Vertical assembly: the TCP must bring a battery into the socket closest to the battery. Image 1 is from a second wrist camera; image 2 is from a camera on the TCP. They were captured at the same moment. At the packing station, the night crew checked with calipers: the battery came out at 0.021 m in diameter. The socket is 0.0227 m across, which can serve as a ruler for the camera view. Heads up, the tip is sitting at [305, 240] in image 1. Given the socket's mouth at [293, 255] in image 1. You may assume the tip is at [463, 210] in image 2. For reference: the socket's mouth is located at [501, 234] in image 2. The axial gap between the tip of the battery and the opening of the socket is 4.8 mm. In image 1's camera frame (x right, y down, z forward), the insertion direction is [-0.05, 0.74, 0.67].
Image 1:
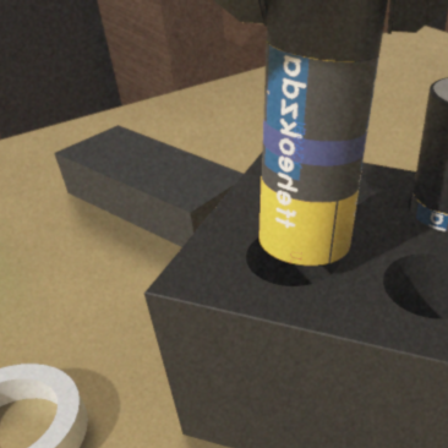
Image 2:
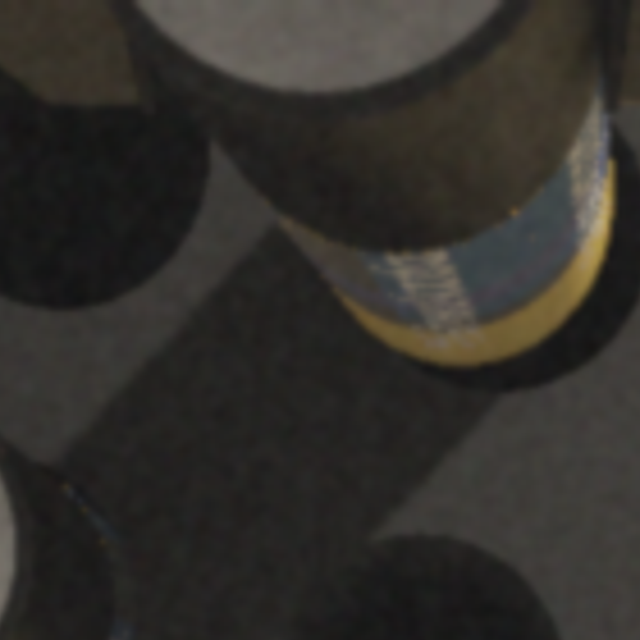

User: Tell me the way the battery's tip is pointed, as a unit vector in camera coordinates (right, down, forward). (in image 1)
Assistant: [-0.12, 0.79, 0.60]
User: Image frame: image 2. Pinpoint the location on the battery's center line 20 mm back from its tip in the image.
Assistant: [438, 142]
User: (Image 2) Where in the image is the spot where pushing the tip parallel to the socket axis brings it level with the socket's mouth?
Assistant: [463, 230]
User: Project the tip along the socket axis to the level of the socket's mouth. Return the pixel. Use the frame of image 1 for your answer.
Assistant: [305, 256]
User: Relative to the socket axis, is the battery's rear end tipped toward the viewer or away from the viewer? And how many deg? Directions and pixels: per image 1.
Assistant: 5° away
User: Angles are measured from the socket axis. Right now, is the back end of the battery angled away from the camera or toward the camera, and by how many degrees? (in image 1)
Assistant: Away from the camera, 5 degrees
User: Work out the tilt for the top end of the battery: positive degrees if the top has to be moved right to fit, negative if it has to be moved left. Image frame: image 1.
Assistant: -5°
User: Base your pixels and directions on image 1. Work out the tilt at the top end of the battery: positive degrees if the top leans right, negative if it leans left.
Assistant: +5°
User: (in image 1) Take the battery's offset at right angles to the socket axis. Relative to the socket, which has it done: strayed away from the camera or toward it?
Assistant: toward
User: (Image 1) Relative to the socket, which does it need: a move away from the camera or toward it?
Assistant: away
